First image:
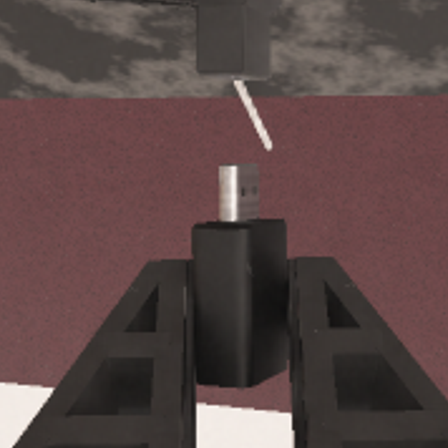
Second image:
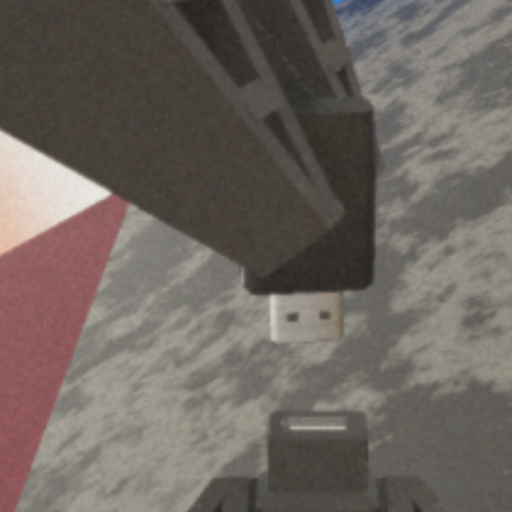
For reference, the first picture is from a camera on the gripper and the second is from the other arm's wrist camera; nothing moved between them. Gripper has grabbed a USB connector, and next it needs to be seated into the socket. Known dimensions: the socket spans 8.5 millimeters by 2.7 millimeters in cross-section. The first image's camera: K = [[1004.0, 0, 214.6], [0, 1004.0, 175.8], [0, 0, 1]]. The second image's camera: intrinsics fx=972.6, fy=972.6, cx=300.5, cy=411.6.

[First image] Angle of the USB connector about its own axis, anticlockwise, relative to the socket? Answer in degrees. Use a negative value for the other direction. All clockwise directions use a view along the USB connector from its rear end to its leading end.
6.4
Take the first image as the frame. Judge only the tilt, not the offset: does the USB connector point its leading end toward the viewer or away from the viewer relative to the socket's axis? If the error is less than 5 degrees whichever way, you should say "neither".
neither
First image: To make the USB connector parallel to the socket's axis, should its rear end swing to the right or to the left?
left
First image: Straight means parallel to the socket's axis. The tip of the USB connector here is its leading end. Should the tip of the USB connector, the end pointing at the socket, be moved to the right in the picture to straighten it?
Yes
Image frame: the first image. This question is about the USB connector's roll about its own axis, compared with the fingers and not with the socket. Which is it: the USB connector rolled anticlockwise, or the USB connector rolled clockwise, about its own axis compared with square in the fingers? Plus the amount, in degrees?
23.5 degrees anticlockwise
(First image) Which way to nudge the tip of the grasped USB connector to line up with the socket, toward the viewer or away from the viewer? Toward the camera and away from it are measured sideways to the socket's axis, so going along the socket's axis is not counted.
away
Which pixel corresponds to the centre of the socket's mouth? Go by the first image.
[234, 77]
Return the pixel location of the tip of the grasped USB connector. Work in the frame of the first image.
[239, 164]
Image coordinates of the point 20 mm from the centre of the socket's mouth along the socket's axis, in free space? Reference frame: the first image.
[231, 238]
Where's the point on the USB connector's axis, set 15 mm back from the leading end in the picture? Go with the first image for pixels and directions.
[241, 286]
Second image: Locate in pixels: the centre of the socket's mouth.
[317, 422]
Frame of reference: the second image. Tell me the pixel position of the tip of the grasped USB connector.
[307, 338]
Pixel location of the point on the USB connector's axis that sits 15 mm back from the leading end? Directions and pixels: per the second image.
[305, 211]
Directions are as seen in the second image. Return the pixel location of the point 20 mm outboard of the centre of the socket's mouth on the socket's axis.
[317, 267]
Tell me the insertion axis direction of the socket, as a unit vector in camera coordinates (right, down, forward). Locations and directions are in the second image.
[0.01, 0.85, 0.53]
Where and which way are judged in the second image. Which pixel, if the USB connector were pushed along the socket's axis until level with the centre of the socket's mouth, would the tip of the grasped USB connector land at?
[308, 417]
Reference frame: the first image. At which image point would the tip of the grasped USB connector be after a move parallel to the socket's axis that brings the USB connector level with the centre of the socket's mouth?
[240, 76]
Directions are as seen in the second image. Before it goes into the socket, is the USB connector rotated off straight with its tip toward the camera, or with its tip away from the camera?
It's rotated with its tip toward the camera.
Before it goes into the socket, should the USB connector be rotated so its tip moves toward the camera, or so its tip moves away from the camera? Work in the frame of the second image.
It should be rotated so its tip moves away from the camera.
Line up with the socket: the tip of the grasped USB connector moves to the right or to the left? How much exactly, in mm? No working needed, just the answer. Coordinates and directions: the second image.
1.1 mm right
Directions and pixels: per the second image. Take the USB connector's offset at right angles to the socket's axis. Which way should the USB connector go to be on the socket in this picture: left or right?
right
